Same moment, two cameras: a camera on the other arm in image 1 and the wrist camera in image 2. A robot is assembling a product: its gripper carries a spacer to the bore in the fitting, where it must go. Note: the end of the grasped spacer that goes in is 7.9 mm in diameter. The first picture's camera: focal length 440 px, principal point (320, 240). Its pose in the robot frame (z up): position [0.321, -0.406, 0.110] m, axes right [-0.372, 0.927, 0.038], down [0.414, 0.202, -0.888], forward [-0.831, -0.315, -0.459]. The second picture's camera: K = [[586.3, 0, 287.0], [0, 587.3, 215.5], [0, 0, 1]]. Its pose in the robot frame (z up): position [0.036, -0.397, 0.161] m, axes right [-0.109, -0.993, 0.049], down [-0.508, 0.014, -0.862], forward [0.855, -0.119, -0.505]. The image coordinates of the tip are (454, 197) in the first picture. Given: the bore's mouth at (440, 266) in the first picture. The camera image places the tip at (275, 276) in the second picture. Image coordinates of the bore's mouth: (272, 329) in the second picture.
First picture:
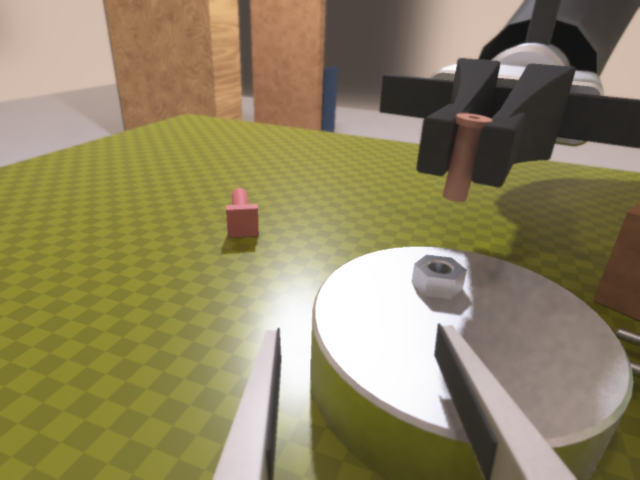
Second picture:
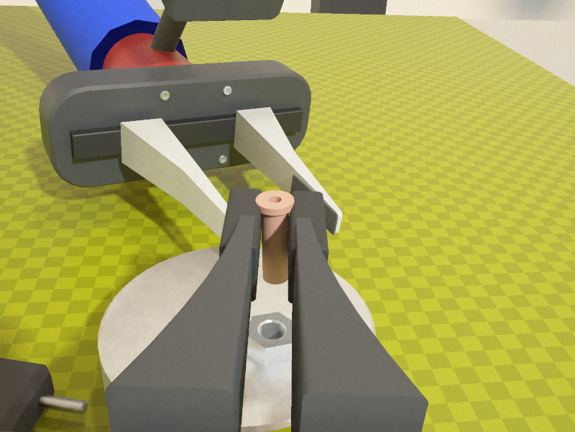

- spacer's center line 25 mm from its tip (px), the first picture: (473, 121)
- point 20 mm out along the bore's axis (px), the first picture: (450, 214)
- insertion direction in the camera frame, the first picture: [-0.04, 0.89, 0.46]
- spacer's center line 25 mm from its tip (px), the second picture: (274, 203)
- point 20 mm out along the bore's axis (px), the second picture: (274, 279)
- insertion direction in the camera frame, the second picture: [-0.05, 0.86, 0.51]
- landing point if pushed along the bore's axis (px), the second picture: (272, 338)
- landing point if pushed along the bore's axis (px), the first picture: (442, 261)
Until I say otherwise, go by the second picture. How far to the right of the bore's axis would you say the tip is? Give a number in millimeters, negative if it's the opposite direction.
0.4
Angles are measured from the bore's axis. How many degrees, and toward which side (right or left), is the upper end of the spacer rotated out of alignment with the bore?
2.8° to the left
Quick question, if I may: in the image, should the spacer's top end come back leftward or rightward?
It should come back 2.8° rightward.
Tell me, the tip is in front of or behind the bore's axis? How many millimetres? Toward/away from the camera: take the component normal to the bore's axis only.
in front, 4.4 mm
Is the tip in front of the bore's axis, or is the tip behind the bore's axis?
in front
